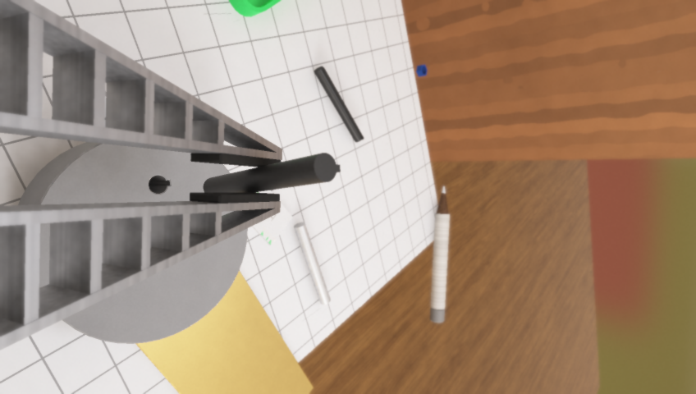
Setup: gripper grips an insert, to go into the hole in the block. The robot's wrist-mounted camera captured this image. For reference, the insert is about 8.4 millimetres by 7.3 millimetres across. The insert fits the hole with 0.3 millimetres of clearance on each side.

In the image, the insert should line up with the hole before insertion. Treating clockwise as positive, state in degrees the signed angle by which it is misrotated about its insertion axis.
+9.8°
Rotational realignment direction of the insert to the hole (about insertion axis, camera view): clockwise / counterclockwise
counterclockwise
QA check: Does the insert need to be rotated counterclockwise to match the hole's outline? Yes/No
Yes
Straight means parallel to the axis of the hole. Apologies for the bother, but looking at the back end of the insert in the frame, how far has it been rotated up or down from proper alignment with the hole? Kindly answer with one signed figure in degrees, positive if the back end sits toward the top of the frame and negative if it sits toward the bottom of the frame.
+6.1°
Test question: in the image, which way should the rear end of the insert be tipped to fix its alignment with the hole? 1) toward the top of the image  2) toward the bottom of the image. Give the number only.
2
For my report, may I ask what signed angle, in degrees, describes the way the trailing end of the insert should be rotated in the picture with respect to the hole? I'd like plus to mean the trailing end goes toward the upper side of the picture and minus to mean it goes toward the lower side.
-6.1°
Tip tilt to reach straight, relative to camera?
4.1° toward the camera.
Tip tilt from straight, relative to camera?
4.1° away from the camera.
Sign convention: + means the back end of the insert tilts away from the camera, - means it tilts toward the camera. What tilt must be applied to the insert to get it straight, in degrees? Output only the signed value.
+4.1
